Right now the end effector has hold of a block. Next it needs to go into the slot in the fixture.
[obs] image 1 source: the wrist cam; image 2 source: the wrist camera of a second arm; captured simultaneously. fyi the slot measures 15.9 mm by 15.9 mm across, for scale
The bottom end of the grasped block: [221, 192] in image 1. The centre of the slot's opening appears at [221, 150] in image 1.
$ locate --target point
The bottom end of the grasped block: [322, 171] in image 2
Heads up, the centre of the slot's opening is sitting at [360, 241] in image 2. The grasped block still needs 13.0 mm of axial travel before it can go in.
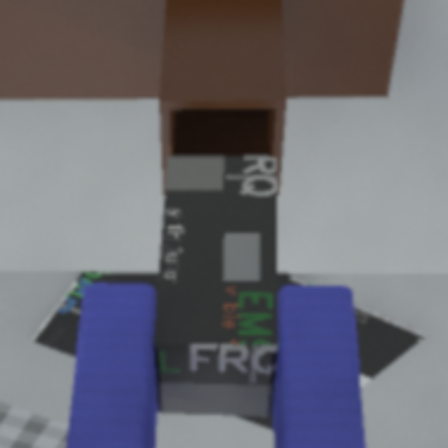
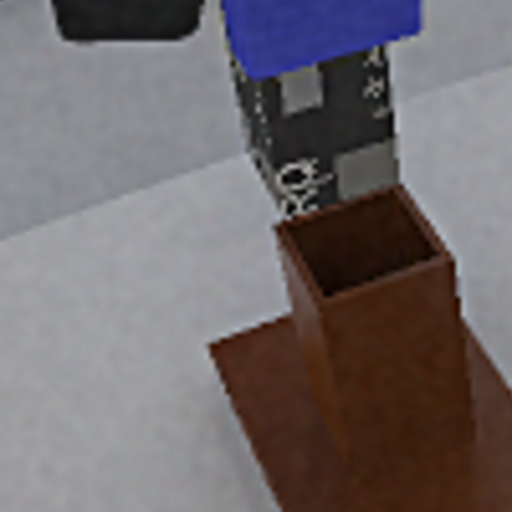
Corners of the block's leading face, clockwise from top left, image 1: [173, 157], [270, 157], [265, 225], [175, 224]
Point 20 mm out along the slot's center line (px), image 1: [220, 242]
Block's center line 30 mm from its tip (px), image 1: [215, 358]
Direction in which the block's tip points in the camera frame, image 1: [0.07, -0.81, 0.59]
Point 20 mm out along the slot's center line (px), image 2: [339, 117]
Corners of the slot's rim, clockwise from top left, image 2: [285, 227], [394, 188], [440, 256], [324, 298]
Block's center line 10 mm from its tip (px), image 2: [313, 105]
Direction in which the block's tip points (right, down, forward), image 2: [0.01, 0.72, 0.69]
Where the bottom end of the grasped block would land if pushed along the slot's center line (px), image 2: [337, 249]
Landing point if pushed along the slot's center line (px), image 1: [221, 133]
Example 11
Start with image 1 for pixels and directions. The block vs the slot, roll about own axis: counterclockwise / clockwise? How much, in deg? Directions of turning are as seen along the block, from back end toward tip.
0 degrees
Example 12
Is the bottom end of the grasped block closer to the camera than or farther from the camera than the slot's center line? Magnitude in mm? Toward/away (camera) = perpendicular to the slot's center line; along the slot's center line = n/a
Closer, 3.2 mm
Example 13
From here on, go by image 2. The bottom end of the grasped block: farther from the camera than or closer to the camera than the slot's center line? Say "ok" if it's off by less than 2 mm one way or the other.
ok
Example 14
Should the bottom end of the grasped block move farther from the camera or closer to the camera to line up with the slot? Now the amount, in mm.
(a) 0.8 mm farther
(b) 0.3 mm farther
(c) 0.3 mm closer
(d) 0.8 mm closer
a
